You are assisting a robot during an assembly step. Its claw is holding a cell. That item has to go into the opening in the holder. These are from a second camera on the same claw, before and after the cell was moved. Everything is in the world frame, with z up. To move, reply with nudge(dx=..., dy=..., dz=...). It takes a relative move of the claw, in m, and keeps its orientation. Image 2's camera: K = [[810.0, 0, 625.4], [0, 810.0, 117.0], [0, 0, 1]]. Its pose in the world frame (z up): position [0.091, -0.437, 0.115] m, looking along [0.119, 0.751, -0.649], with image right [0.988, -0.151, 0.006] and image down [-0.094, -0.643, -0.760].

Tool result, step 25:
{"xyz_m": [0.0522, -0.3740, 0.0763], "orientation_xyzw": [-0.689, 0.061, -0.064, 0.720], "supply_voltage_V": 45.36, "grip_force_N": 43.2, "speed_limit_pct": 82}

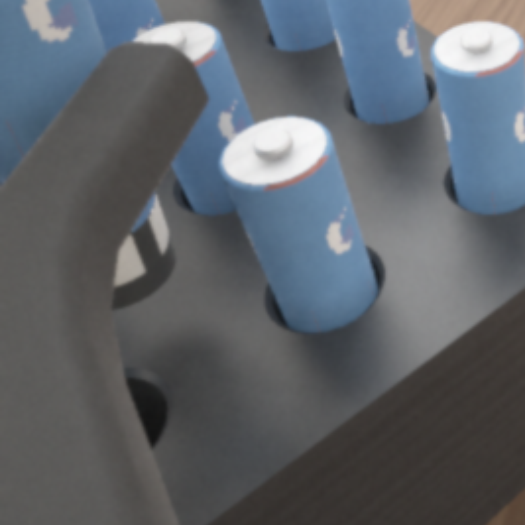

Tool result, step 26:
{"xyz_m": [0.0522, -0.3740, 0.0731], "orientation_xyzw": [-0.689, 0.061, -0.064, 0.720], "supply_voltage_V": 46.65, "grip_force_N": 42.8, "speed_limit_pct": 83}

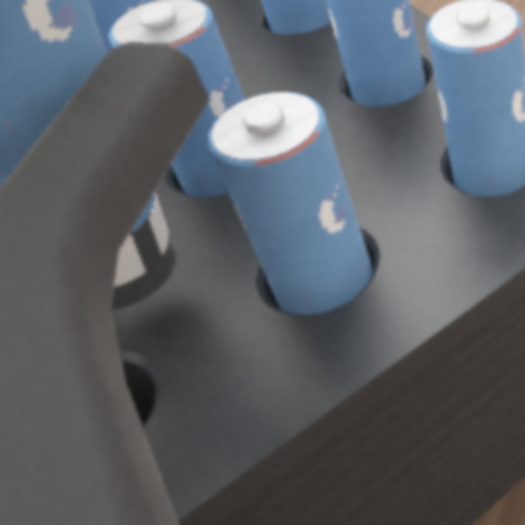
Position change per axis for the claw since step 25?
[0.0000, 0.0000, -0.0032]

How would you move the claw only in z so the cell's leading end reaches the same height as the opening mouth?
nudge(dx=0.0000, dy=0.0000, dz=-0.0056)
